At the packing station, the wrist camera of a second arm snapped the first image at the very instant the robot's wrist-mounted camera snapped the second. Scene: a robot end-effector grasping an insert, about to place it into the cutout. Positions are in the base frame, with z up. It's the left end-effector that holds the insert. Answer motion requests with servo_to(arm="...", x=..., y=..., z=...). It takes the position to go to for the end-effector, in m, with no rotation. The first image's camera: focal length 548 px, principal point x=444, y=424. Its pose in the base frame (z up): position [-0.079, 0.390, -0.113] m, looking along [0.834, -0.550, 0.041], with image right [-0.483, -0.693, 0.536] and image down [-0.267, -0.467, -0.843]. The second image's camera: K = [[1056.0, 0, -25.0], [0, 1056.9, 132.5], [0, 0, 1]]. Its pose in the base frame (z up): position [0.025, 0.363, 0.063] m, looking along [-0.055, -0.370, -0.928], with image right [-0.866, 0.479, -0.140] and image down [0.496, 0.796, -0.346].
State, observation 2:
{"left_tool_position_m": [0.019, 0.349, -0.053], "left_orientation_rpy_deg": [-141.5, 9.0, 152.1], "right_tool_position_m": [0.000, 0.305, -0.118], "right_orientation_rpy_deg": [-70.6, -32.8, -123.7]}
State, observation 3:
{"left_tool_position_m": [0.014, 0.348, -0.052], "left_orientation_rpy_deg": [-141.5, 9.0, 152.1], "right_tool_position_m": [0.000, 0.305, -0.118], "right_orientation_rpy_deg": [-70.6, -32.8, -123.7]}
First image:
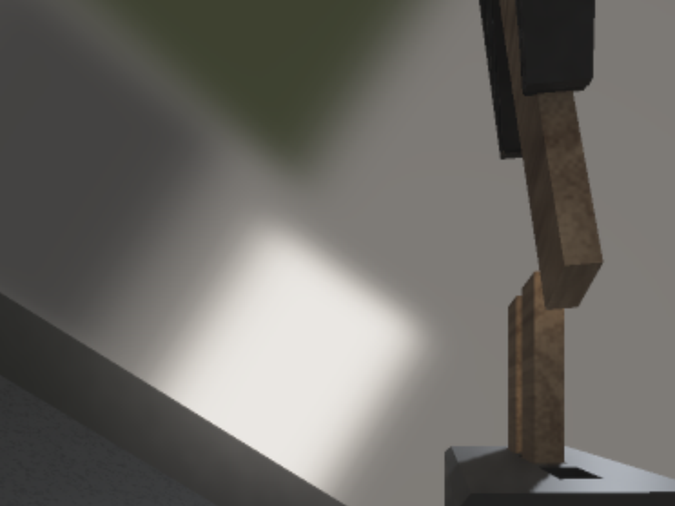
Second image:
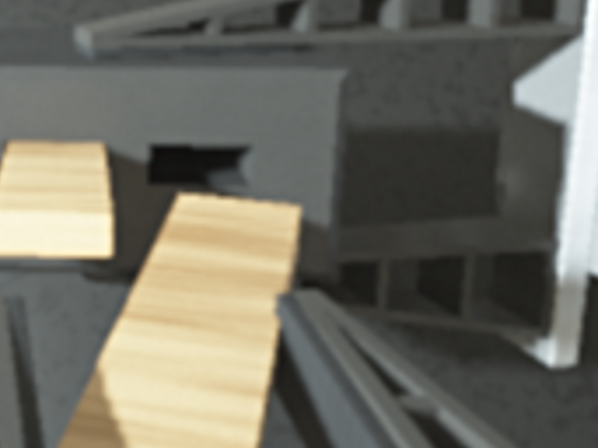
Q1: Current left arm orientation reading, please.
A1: [-141.5, 9.0, 152.1]
